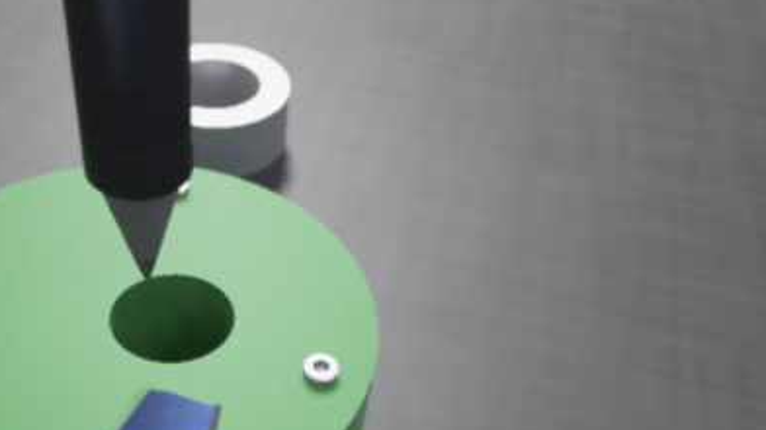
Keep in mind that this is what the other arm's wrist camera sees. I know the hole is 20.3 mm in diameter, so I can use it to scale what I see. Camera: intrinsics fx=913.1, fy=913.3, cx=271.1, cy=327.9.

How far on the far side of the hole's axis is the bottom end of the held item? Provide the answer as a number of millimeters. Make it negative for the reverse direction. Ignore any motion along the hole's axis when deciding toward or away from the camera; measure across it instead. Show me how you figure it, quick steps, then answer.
Leading end at (146, 274), hole at (172, 316)
Gap along the axis ≈ 12.1 mm
Pushed straight in, it lands at (150, 330)
Its miss has a component of 12.9 px toward the camera
Scale that way ≈ 4.47 px/mm
Offset = 12.9 / 4.47 = 2.9 mm
Answer: -2.9
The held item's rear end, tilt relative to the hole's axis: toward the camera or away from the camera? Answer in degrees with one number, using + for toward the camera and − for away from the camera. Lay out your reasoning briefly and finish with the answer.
Leading end at (146, 274)
30 mm back along its center line: (134, 99)
If it were straight, that would be at (134, 99)
The difference has a component of 0.0 px away from the camera
At about 4.36 px/mm, that's 0.0 / 4.36 = 0.0 mm
Its rear end leans asin(0.0 / 30) = 0° that way
Answer: 0
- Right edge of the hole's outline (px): (234, 313)
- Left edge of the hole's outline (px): (108, 320)
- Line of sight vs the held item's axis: 47°
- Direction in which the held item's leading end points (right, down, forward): [-0.05, 0.69, 0.72]
